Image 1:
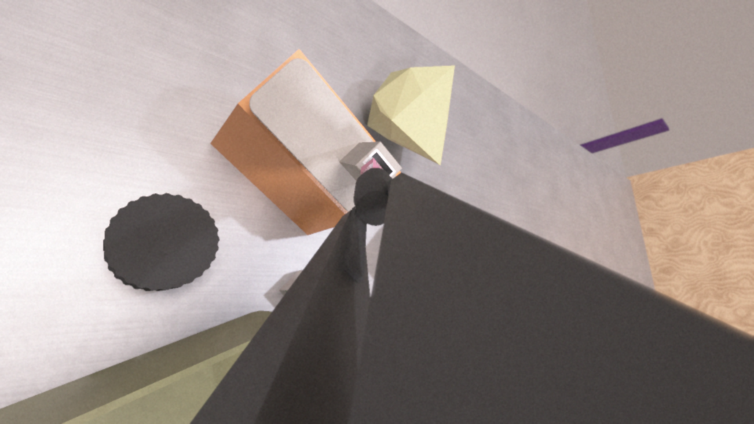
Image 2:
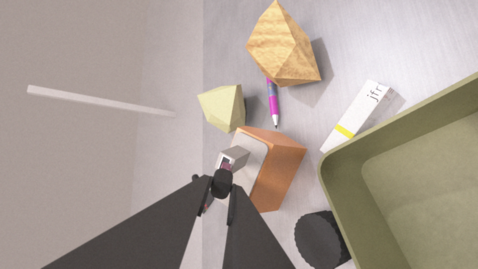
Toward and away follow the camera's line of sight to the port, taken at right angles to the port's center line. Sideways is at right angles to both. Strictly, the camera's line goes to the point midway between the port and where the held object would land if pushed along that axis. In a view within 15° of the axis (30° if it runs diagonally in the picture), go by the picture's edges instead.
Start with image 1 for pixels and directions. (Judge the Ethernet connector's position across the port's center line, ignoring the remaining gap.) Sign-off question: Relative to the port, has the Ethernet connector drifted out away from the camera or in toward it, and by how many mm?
In toward the camera, 3.1 mm

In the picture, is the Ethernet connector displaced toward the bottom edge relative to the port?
Yes

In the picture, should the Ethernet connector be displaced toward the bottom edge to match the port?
No

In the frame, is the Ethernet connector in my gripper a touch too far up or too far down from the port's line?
down

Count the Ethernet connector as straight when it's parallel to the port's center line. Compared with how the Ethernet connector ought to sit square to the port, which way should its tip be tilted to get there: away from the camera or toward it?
Toward it

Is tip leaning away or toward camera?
away

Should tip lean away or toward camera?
toward

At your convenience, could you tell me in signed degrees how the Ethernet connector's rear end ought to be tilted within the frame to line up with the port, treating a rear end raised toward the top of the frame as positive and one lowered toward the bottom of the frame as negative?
+20.3°

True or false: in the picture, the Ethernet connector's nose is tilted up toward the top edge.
True

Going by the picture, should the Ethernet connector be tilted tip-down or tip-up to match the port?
tip-down
